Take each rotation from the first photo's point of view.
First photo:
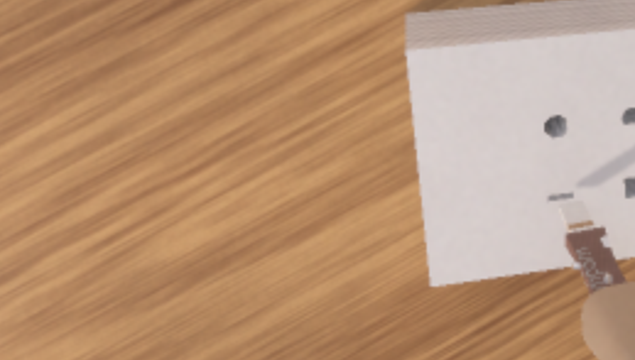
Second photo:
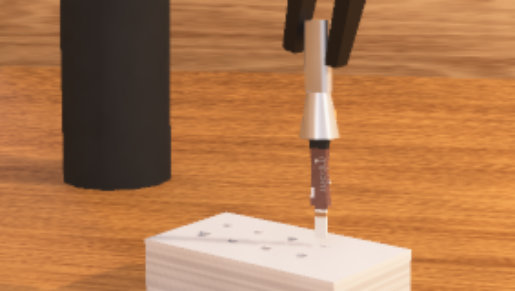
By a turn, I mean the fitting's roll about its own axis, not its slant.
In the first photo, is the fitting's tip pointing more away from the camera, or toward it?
Away
